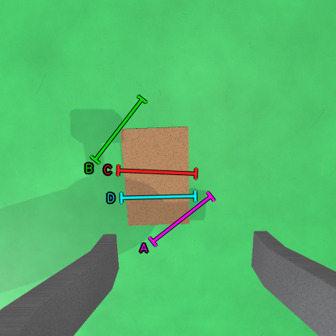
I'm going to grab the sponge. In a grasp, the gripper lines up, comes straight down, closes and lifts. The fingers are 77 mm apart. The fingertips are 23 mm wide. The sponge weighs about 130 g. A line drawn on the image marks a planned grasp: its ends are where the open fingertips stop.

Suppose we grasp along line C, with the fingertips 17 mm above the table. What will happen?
It's held firmly, and lifts cleanly.
